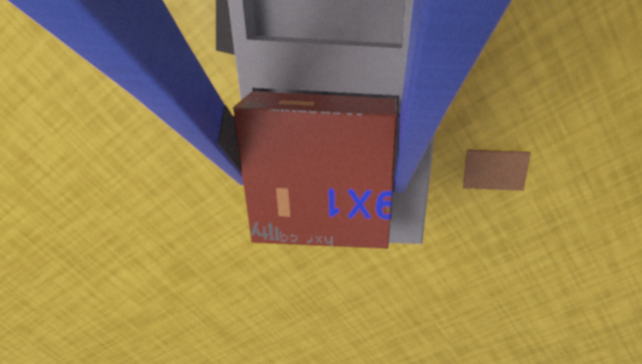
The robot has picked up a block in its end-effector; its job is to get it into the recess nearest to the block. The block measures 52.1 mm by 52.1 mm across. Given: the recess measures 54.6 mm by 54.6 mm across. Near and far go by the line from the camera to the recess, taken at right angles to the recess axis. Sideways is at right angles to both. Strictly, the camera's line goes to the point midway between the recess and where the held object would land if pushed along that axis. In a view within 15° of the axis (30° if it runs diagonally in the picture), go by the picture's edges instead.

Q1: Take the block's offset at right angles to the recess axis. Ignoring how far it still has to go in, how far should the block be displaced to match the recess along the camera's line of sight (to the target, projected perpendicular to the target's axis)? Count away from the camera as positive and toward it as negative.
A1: +1.1 mm

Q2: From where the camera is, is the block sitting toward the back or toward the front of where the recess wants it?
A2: front

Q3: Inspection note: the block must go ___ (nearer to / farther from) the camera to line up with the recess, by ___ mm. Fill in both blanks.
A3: Farther from, 1.1 mm
